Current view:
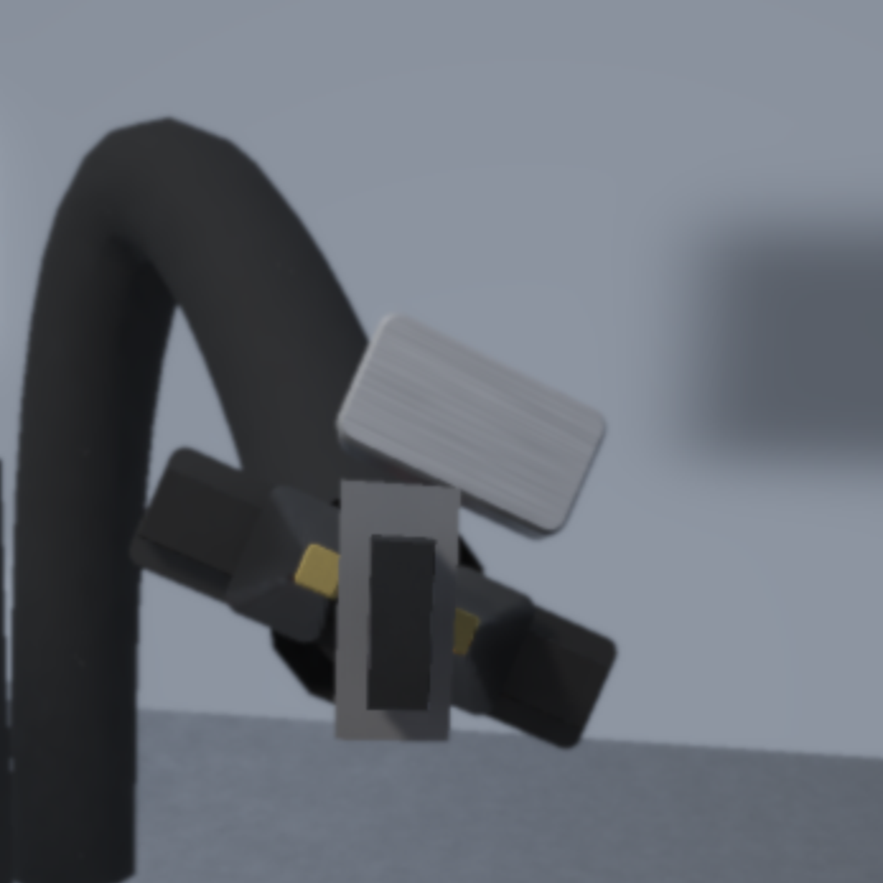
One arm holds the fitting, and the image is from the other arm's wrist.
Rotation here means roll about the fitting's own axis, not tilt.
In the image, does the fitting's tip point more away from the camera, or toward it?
toward

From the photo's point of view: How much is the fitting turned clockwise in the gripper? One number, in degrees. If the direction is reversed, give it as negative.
-21.4

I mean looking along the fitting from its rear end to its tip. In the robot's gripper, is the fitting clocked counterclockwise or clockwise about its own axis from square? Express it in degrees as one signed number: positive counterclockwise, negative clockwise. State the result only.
-21.4

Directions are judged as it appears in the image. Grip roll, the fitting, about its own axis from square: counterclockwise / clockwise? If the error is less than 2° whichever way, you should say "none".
counterclockwise

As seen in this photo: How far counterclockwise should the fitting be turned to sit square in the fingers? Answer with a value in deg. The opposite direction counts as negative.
-21.4
